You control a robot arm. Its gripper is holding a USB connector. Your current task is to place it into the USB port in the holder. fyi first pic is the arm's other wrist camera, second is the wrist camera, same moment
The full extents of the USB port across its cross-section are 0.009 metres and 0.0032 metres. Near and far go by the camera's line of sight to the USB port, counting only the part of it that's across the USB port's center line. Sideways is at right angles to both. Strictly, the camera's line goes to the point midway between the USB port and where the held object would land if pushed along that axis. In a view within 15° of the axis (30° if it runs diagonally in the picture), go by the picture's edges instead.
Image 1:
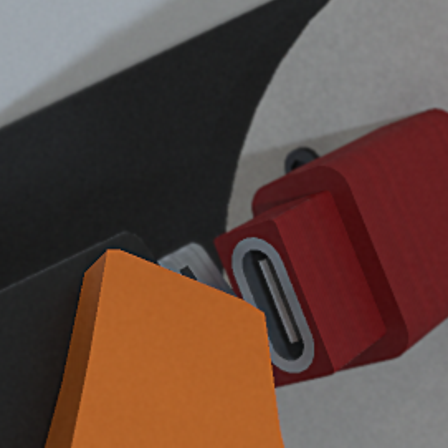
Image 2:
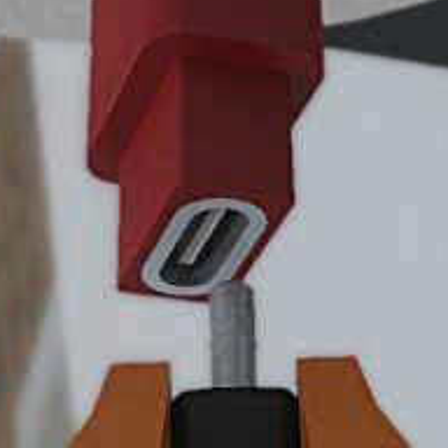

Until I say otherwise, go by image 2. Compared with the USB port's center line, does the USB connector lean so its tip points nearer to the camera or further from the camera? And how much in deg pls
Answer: 0 degrees
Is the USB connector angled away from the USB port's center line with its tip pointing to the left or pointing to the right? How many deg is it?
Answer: 0 degrees
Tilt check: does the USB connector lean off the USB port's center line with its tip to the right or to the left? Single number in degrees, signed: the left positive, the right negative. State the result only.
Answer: 0
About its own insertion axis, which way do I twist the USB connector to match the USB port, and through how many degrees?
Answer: Clockwise, through 19 degrees.
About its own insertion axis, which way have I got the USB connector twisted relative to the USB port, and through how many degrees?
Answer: Counterclockwise, through 19 degrees.
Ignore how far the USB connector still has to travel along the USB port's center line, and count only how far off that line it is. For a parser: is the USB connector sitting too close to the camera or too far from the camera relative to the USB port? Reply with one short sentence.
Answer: It is too far from the camera.
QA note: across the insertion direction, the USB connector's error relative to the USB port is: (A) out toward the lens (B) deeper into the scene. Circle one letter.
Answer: B
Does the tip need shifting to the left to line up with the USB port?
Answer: Yes
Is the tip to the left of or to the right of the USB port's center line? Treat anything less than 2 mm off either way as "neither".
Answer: neither
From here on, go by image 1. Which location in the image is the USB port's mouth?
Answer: x=272, y=304
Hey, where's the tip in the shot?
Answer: x=219, y=288
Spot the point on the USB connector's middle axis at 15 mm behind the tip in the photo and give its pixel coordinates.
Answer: x=88, y=364
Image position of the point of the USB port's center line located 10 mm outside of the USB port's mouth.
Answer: x=193, y=354
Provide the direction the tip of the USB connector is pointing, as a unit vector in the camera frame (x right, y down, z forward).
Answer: [0.59, -0.14, 0.80]
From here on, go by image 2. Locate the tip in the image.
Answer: x=232, y=314
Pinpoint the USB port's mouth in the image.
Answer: x=203, y=247
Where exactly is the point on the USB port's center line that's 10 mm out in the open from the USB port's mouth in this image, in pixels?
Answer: x=204, y=427
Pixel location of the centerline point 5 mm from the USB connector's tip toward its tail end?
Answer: x=234, y=402
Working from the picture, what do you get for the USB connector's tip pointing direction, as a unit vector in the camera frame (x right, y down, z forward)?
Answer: [-0.03, -0.72, 0.69]
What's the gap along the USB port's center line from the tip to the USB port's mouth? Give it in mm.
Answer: 2 mm
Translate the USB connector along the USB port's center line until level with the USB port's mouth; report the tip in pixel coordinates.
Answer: x=231, y=276
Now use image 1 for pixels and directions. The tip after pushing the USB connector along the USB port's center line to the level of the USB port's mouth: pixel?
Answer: x=236, y=278
